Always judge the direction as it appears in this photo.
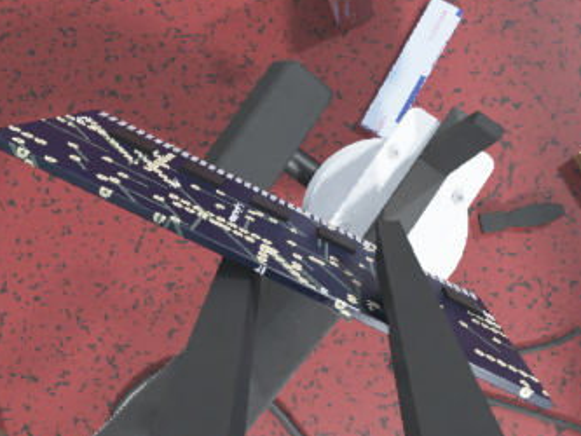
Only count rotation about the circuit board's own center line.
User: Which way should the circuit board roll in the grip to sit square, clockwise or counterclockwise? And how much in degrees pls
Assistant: 29° counterclockwise
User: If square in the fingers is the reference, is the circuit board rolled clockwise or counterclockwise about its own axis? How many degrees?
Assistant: 29° clockwise
